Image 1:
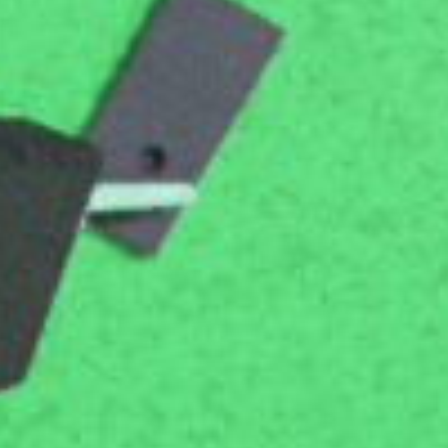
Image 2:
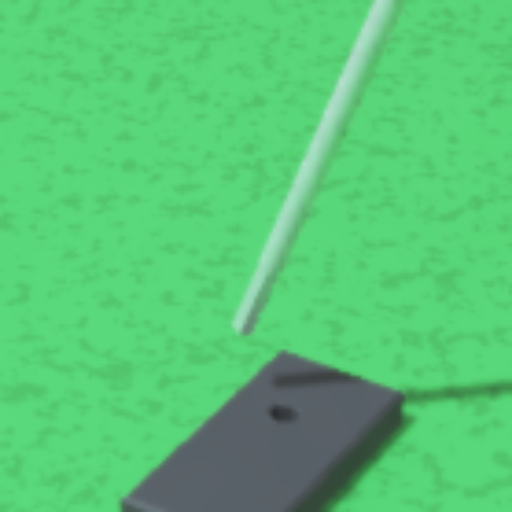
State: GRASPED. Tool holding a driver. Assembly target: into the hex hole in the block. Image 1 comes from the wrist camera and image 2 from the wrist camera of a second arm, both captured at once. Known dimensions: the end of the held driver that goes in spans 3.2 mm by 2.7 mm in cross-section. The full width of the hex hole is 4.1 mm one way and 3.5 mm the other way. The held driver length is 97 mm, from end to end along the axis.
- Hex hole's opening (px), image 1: [151, 160]
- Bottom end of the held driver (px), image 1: [187, 193]
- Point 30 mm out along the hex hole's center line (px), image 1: [136, 195]
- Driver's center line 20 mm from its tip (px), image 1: [137, 196]
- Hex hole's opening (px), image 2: [284, 411]
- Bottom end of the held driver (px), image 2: [243, 327]
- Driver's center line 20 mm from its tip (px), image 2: [300, 200]
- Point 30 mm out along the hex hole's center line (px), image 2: [301, 190]
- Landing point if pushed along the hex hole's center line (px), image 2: [239, 395]
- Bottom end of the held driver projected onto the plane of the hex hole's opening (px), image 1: [190, 182]

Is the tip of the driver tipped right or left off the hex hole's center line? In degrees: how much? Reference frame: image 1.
Right, 17°

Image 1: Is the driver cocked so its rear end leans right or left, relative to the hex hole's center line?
Left

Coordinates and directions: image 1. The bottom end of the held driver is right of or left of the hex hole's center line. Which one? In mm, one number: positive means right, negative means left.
6

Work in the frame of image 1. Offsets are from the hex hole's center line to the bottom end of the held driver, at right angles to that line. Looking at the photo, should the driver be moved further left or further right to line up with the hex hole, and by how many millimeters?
Further left, 6 mm

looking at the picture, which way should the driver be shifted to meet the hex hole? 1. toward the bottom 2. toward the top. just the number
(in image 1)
2

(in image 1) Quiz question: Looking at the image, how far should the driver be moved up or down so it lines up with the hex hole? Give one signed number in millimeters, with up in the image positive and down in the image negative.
+3 mm

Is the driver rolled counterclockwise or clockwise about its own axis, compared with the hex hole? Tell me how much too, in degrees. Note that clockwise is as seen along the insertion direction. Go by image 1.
Hard to tell from this view: somewhere between 1° counterclockwise and 51° counterclockwise. I'd look again from closer, or from another side.

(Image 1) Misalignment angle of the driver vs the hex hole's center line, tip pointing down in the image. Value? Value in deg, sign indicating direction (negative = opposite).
8

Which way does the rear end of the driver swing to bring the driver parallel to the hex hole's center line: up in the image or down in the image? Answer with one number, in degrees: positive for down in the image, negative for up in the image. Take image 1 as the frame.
8

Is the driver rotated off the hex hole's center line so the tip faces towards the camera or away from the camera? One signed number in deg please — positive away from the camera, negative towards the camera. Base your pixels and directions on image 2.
8
